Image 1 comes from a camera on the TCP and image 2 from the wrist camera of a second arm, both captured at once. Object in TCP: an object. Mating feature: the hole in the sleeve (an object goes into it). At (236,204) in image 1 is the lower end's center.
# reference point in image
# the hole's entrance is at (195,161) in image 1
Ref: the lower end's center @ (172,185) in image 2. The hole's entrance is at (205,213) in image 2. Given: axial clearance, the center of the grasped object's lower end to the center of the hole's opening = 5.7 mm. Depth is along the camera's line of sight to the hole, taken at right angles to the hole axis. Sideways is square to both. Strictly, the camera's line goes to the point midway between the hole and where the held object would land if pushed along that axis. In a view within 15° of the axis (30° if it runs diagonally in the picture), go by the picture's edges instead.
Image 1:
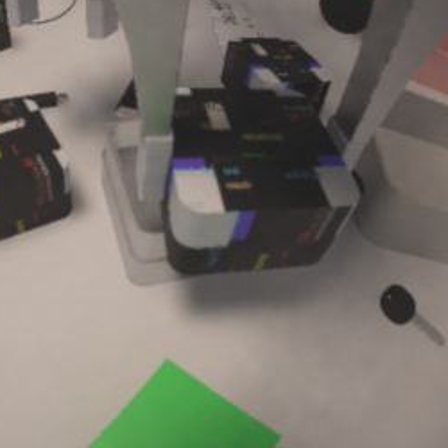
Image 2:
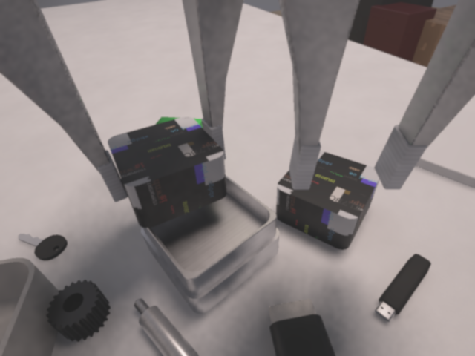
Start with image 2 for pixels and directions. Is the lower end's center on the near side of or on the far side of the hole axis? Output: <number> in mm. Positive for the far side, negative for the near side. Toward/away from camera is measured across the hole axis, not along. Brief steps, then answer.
Image 2: lower end at (172,185), hole at (205,213)
Image 1: lower end at (236,204), hole at (195,161)
Let g be the gap along the axis, d the offset away from image 2's camera, and s the offset to the right in image 2
s ≈ -15.0 mm
In image 2 it looks 21.6 mm out along the axis: 0.68 g + 0.73 d + 0.05 s = 21.6
In image 1 it looks -11.5 mm out along the axis: 0.74 g - 0.67 d - 0.07 s = -11.5
Solving: g = 5.8 mm, d = 25.2 mm
Answer: 25.2
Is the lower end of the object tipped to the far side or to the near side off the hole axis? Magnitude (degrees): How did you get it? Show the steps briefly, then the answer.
Lower end at (172,185)
30 mm back along its center line: (163,146)
If it were straight, that would be at (161,147)
The difference has a component of 0.4 px to the far side
At about 0.95 px/mm, that's 0.4 / 0.95 = 0.4 mm
Its upper end leans asin(0.4 / 30) = 1° that way, so its lower end points to the near side
Answer: 1° to the near side
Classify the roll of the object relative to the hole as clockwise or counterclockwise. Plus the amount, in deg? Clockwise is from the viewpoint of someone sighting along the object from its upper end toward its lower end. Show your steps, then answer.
Across its lower end, its midline runs from (130,201) to (211,171)
Matched to the hole, that would run from (132,206) to (207,168)
So it's rolled about 10° clockwise
Answer: 10° clockwise
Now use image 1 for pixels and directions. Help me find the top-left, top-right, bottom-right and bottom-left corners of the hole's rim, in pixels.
(108,123), (230,111), (290,204), (143,231)
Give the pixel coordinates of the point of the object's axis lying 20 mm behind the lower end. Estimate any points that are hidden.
(248,163)
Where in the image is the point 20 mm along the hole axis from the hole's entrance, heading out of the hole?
(203,122)
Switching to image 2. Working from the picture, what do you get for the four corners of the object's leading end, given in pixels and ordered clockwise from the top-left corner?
(120,177), (195,152), (230,195), (141,231)
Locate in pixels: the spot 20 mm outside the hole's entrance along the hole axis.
(200,189)
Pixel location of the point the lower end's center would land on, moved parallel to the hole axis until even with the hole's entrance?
(174,192)
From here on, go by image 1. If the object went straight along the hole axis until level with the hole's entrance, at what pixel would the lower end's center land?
(232,214)
